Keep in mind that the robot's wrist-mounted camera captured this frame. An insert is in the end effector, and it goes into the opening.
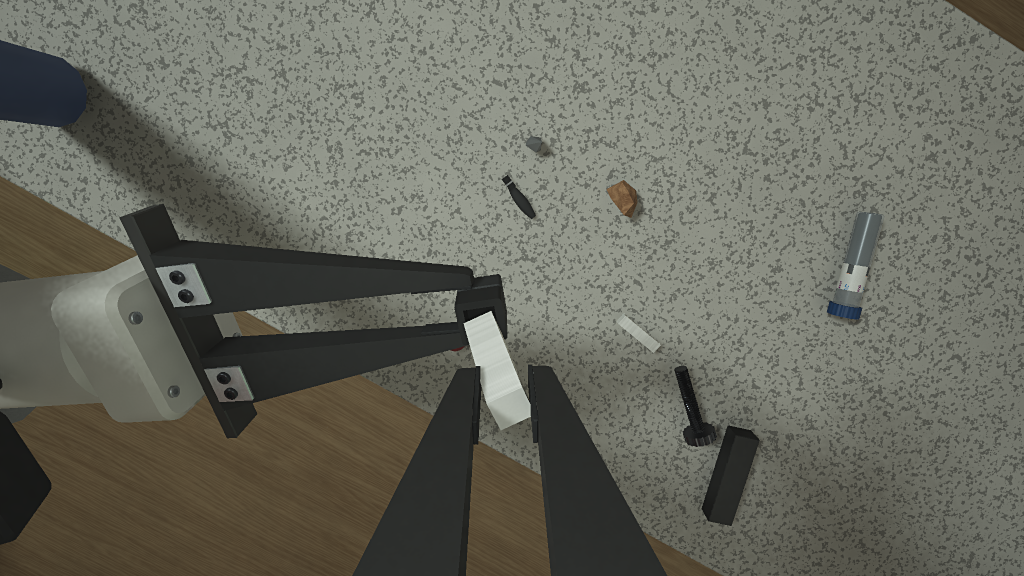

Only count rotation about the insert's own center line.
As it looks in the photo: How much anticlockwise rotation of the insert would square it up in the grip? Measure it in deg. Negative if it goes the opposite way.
-20
